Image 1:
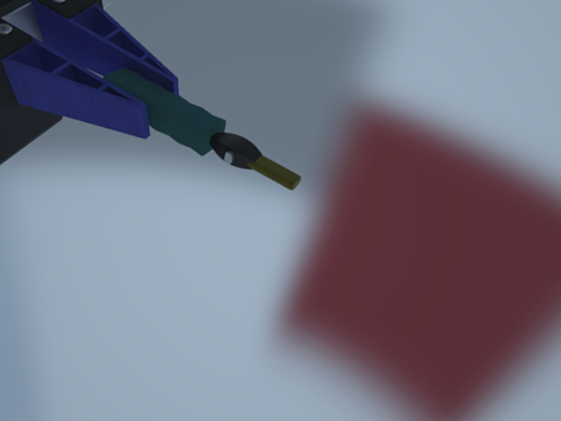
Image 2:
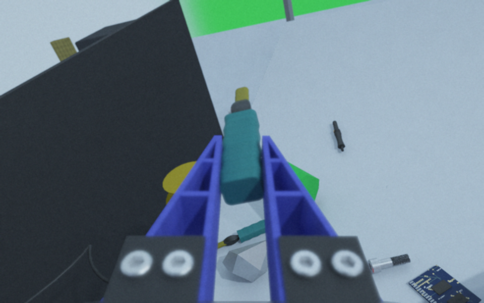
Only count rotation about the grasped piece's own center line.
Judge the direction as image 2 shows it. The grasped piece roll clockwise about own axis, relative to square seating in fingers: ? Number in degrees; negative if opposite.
-14
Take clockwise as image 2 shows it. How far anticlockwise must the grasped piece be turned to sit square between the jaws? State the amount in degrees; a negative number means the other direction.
-14
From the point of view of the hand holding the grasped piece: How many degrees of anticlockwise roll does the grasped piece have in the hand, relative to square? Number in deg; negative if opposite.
+14
